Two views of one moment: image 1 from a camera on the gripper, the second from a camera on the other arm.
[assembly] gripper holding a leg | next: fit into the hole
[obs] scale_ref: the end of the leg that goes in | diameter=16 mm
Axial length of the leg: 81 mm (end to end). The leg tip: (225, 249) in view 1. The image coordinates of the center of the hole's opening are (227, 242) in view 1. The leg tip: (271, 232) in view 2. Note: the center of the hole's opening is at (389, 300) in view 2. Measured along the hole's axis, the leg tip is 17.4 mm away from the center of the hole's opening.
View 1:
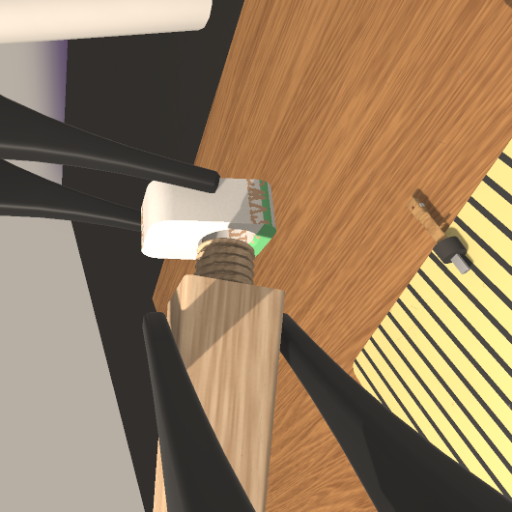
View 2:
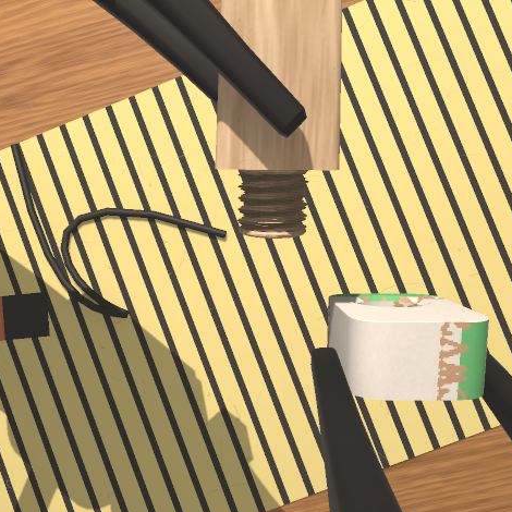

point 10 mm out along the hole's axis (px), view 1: (230, 269)
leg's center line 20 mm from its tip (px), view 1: (220, 316)
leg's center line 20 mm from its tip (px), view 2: (274, 141)
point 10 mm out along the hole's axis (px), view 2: (391, 261)
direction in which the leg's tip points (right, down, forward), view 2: [-0.01, 0.95, 0.31]
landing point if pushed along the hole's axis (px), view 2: (271, 307)
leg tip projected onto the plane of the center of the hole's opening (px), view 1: (221, 195)
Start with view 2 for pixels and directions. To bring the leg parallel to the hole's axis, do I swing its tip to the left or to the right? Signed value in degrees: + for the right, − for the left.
2
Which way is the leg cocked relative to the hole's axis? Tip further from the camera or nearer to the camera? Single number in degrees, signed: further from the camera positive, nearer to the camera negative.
8
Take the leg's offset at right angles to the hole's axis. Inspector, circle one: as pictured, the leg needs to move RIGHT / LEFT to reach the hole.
Right
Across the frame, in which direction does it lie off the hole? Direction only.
left
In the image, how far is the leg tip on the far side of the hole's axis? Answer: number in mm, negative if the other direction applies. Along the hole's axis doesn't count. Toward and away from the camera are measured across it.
-16
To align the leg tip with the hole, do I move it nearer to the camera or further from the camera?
further
